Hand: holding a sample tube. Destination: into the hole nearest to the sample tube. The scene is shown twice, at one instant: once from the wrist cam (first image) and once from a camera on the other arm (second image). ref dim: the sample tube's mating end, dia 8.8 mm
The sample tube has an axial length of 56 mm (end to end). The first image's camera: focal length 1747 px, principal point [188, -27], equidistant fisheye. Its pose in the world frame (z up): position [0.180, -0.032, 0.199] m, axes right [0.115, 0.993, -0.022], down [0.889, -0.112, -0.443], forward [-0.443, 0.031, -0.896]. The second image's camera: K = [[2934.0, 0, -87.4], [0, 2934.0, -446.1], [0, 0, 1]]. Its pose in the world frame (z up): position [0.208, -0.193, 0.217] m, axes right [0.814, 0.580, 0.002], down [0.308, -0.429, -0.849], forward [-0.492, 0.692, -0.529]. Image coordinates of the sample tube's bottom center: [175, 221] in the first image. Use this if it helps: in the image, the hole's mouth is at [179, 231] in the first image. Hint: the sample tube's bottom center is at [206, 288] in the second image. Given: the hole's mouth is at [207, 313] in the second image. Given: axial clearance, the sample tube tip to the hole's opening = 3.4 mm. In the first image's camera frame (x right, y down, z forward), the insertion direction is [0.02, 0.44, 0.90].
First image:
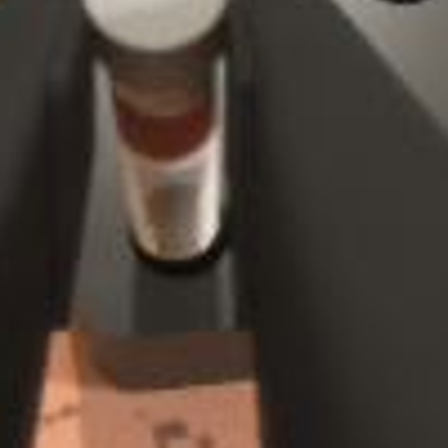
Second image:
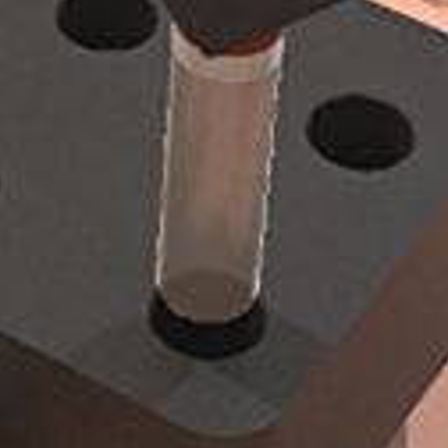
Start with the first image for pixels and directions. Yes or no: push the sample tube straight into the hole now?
Yes. It's lined up and straight, so guide it straight in.
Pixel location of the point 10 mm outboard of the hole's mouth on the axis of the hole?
[176, 200]
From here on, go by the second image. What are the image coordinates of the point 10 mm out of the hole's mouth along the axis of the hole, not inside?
[213, 230]
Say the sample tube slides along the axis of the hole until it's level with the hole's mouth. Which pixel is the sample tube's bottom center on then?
[204, 316]
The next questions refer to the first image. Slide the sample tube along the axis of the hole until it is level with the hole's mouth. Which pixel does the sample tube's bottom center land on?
[176, 231]
